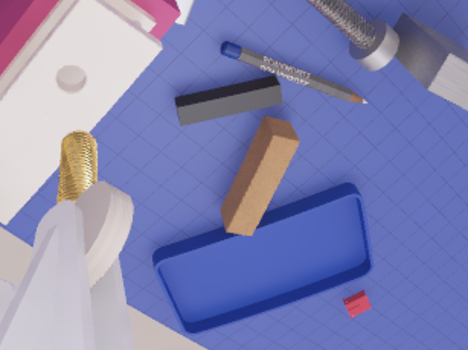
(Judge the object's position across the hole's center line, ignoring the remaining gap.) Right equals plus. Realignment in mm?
-2.9 mm

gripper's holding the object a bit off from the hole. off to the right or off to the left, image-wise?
to the right

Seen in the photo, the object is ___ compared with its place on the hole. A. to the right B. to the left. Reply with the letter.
A

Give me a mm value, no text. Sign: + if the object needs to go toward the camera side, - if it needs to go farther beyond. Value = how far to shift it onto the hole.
-4.4

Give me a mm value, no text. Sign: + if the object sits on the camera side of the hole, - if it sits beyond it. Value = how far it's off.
4.4

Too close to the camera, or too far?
Too close.
